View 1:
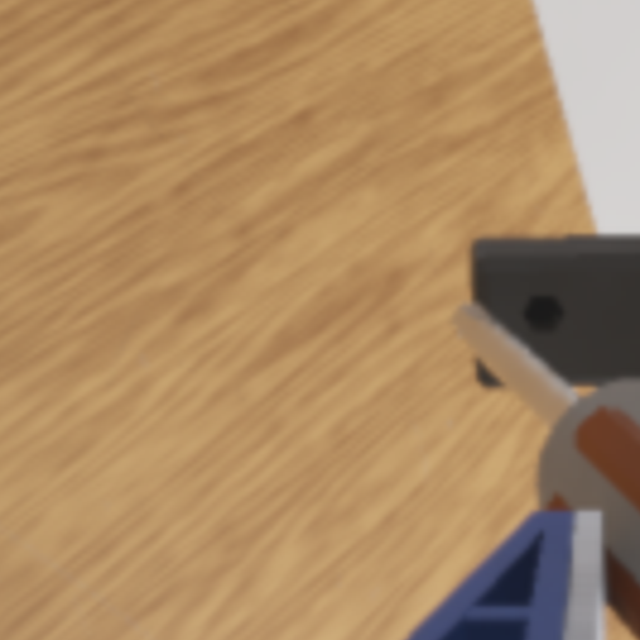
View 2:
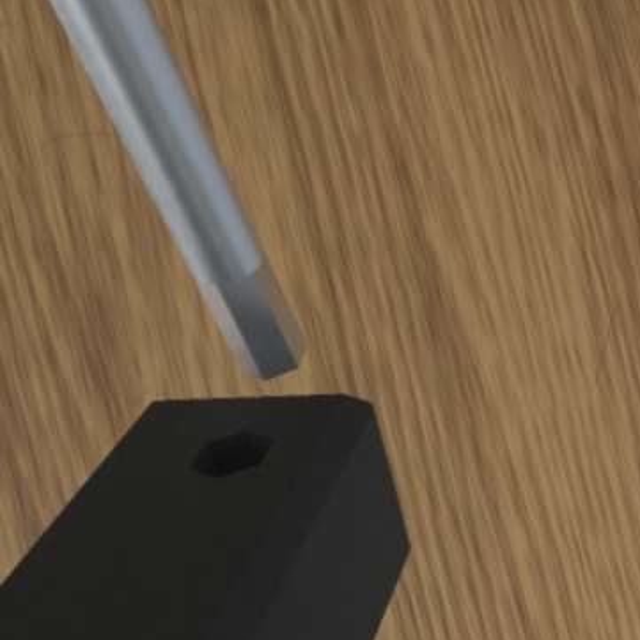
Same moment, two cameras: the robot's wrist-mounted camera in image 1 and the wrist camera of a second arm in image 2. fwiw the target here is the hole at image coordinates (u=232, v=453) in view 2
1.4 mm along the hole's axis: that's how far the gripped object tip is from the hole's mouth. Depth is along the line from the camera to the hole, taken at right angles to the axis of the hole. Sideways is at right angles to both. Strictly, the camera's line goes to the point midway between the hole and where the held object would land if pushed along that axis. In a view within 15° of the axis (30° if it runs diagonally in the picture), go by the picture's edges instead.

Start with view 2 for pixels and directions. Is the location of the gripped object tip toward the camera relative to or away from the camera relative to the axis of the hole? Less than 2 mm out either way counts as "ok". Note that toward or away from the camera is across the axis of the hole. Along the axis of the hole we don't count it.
away
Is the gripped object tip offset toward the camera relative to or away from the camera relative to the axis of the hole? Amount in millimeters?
away, 8.8 mm
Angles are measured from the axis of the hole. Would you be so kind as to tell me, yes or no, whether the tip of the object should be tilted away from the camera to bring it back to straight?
No
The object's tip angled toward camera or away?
away
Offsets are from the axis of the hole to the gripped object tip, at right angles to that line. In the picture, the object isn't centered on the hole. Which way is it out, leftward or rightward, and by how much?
Rightward, 4.7 mm
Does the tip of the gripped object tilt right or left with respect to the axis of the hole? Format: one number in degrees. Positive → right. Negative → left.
6.4
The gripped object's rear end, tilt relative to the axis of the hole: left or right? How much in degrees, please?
left, 6.4 degrees
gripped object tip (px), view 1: (467, 320)
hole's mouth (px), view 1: (543, 313)
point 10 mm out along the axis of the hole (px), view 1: (549, 330)
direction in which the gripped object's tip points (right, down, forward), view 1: [-0.32, -0.36, 0.88]
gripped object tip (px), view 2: (276, 361)
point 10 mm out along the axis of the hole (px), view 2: (190, 333)
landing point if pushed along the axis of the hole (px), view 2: (281, 376)
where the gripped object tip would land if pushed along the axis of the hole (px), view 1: (466, 317)
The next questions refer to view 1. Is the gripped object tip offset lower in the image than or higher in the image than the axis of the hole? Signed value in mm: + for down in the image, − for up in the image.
0.3
